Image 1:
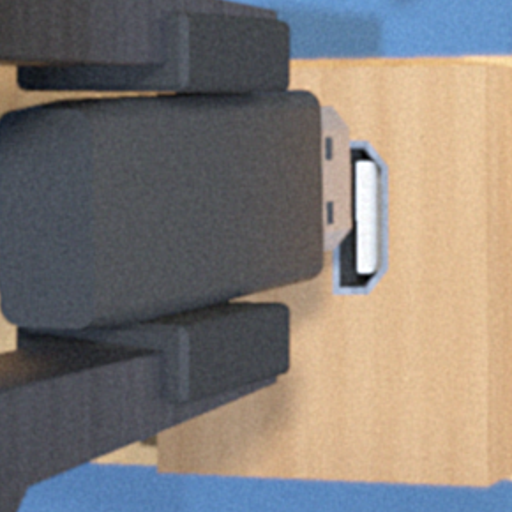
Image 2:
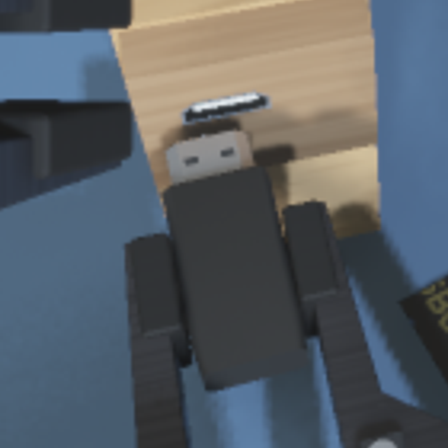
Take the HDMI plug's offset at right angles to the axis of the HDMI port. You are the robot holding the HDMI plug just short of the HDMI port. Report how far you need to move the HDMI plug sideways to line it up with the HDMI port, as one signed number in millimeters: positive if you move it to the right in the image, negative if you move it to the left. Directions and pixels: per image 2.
+4.3 mm

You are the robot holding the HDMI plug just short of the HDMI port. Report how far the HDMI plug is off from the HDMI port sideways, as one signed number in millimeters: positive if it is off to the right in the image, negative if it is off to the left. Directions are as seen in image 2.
-4.3 mm

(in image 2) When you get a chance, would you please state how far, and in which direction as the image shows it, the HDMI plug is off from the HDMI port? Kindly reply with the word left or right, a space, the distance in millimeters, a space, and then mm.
left 4.3 mm

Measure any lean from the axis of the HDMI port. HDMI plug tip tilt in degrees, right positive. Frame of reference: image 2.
-3

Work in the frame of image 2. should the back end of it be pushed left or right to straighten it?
left

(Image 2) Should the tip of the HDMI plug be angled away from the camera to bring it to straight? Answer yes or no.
yes

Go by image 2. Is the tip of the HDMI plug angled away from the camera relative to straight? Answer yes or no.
no
